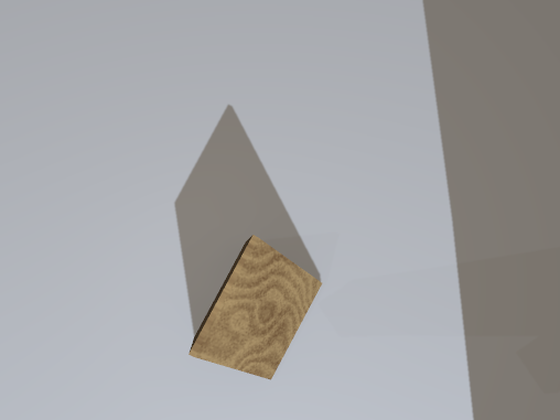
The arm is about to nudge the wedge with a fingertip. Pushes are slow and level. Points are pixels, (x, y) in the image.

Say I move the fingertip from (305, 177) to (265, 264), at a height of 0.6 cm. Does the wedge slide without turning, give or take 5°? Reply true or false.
true
